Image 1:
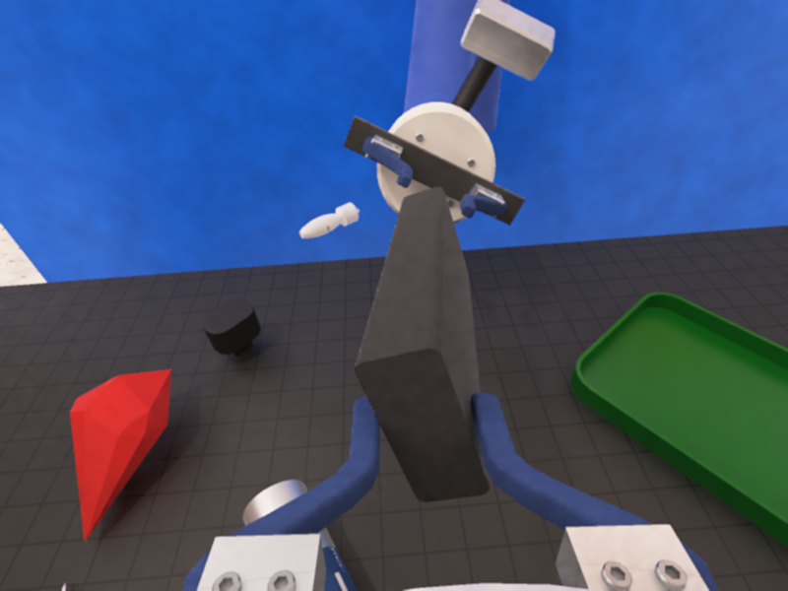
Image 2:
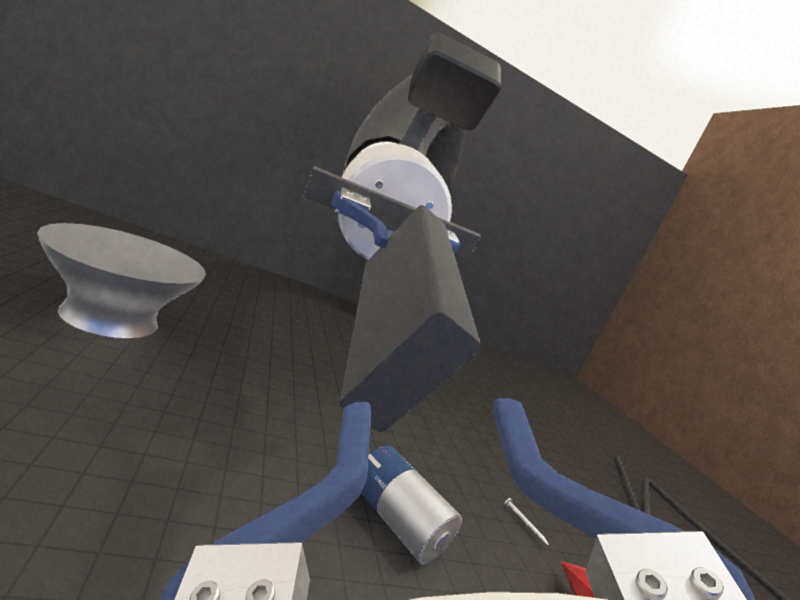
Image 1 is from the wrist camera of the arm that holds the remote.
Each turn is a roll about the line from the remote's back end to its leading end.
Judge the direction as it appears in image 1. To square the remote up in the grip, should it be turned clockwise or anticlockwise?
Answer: clockwise
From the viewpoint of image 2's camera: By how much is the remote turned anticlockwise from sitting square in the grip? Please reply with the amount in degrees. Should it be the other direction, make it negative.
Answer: -18.1
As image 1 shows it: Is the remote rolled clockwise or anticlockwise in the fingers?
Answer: anticlockwise
